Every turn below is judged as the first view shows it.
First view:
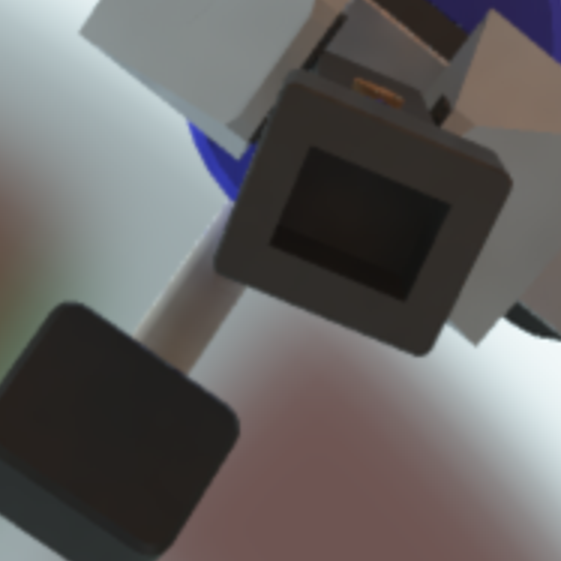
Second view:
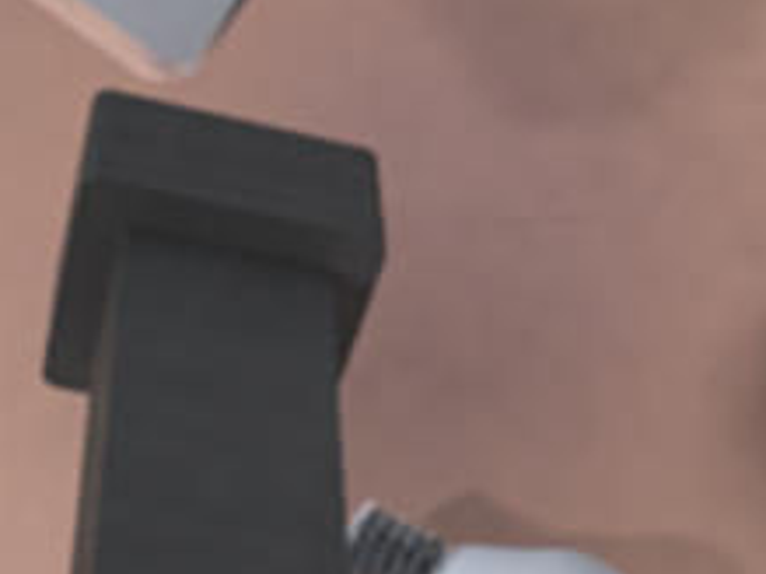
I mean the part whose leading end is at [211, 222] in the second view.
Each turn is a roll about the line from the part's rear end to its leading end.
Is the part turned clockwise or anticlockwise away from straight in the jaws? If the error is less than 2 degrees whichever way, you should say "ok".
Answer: anticlockwise

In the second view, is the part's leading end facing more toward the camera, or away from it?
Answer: away

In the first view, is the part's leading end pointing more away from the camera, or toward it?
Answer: toward
